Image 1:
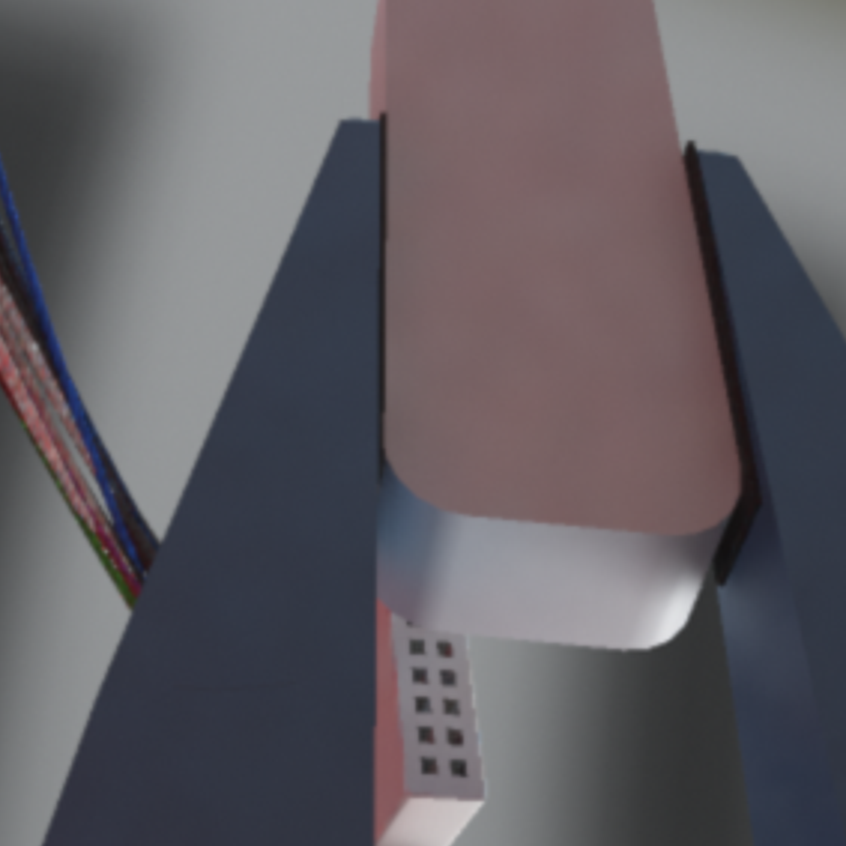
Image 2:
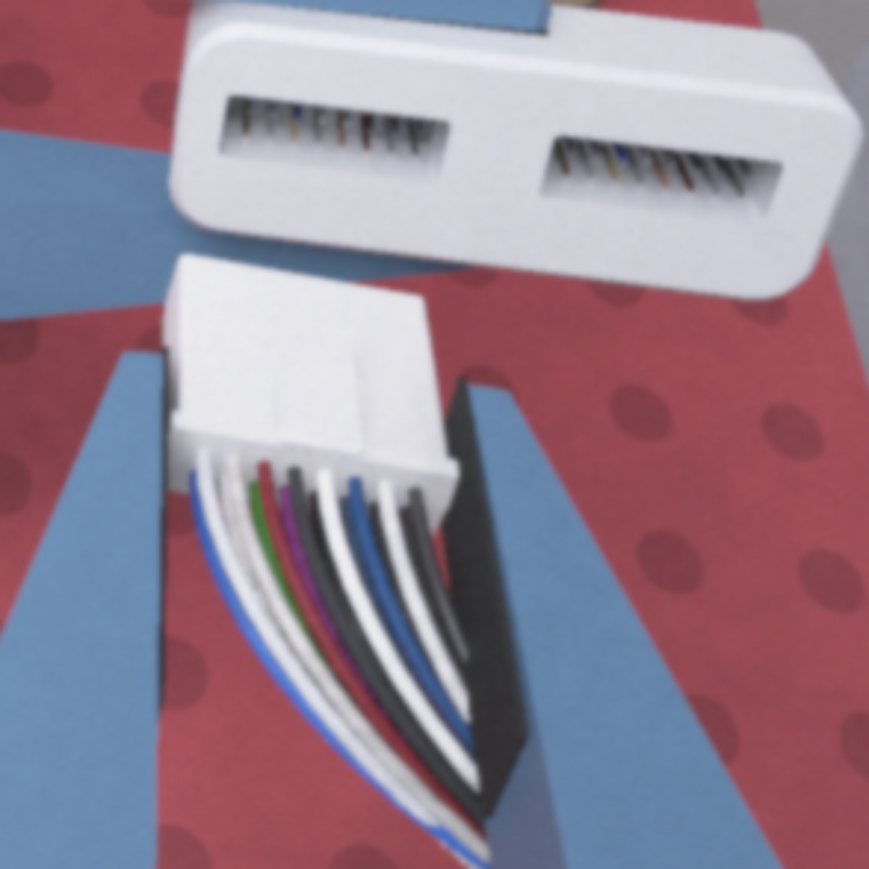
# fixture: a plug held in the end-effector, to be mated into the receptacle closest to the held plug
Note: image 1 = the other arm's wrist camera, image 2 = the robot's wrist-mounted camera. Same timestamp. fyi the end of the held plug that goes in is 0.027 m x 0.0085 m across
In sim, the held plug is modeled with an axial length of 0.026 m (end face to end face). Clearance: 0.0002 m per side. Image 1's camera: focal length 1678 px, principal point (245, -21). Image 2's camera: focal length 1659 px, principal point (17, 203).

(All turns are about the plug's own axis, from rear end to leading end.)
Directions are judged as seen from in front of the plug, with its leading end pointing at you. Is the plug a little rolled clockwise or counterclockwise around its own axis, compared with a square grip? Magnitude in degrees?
Counterclockwise, 6 deg
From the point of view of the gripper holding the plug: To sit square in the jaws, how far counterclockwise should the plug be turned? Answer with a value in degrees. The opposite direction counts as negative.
6
